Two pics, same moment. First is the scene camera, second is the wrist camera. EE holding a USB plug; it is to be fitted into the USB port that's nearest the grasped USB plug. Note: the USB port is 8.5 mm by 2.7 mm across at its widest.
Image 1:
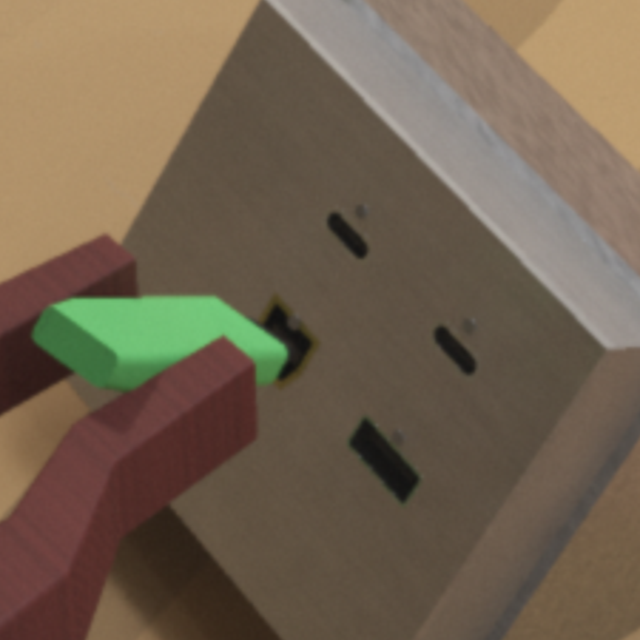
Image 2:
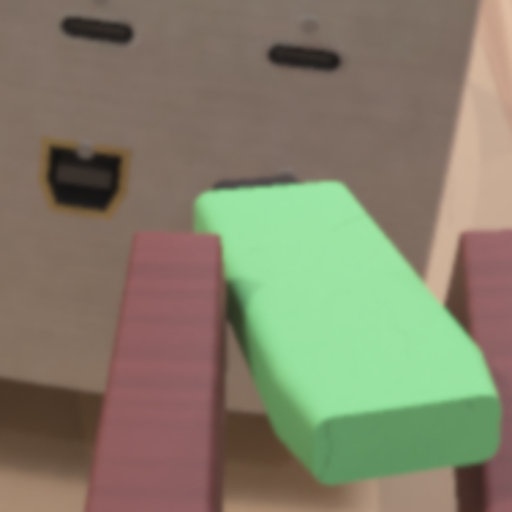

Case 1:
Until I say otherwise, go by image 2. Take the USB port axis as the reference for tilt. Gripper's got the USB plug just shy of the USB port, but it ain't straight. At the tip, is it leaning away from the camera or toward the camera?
Away
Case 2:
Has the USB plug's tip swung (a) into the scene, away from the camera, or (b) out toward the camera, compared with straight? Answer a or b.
a
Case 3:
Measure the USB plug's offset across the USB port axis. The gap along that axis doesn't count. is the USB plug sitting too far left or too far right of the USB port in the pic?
too far left
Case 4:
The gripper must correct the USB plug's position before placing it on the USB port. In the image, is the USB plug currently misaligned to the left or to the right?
To the left
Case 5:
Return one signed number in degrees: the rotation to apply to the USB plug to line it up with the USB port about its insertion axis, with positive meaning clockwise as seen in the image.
8
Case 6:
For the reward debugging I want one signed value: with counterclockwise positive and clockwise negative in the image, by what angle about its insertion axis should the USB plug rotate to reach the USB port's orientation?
-8°
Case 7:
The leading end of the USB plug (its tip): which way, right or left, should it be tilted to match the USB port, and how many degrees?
Right, 12°
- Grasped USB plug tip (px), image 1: (267, 339)
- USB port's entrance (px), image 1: (454, 350)
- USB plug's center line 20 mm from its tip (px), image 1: (190, 342)
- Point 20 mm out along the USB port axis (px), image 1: (354, 356)
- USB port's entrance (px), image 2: (304, 58)
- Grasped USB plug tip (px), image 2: (255, 189)
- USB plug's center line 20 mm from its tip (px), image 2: (304, 271)
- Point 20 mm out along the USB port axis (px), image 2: (307, 134)
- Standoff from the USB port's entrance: 31.5 mm
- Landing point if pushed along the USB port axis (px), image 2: (260, 59)
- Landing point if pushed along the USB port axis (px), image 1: (429, 330)
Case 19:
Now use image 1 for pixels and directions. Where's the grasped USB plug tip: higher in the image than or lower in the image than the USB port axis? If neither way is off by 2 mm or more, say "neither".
Higher
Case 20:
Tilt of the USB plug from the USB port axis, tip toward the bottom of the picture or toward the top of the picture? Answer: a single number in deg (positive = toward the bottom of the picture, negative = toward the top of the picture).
0
